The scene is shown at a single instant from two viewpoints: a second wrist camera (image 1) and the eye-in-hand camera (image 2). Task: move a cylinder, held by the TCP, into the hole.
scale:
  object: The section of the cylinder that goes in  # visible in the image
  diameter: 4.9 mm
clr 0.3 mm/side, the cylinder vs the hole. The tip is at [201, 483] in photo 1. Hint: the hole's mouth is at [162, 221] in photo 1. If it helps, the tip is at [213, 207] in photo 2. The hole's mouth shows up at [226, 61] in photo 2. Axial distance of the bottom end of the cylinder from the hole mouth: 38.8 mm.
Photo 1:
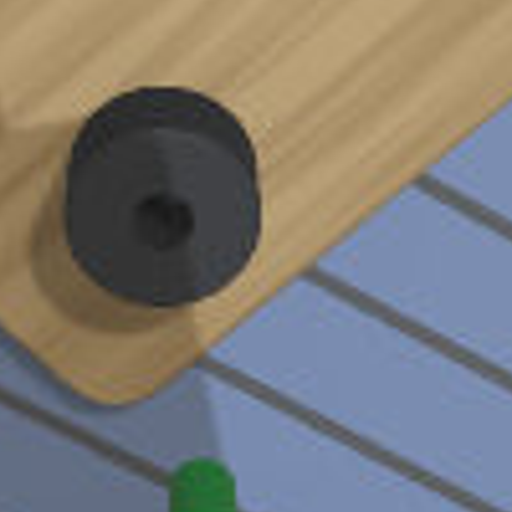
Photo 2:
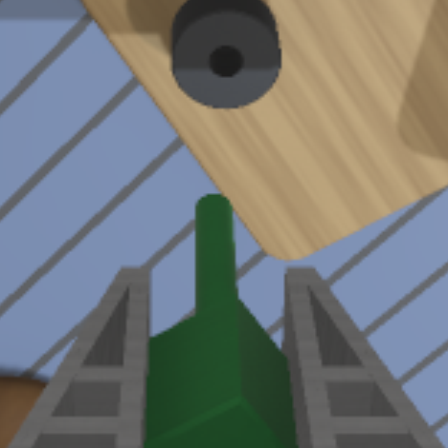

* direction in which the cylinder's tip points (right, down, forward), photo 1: [0.00, -0.43, 0.90]
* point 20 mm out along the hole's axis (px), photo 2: [230, 122]
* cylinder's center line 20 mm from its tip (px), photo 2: [217, 302]
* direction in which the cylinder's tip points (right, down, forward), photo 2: [0.00, -0.43, 0.90]
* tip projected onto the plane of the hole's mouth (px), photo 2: [208, 73]
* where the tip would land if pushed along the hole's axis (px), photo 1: [193, 244]
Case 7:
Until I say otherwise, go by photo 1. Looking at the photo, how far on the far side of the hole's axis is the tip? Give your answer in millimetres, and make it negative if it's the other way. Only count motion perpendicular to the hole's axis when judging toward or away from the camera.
2.3
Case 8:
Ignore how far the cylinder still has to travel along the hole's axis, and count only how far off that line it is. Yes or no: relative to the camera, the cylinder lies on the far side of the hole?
Yes
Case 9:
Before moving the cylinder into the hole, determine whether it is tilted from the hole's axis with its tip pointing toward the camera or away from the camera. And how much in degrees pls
Can't tell exactly from this view: probably between 31° toward and 17° away. I'd look again from closer, or from another side.
